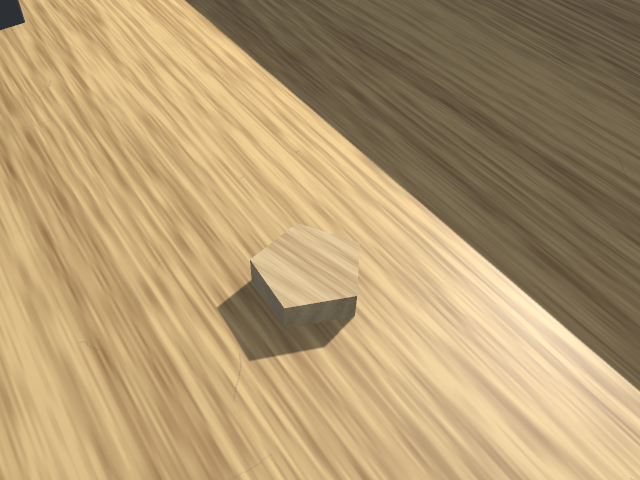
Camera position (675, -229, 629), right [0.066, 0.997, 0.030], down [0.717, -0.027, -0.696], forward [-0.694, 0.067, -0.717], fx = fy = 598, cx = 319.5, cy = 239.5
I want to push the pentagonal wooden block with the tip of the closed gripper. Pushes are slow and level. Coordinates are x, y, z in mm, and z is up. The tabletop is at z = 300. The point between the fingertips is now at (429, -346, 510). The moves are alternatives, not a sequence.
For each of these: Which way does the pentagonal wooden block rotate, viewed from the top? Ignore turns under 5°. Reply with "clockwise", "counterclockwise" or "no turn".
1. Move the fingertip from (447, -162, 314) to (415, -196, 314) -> no turn
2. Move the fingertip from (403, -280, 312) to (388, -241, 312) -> clockwise
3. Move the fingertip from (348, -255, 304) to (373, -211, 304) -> clockwise
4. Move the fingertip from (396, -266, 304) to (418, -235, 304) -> counterclockwise
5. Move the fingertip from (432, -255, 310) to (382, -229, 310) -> clockwise
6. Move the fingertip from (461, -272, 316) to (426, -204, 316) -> counterclockwise
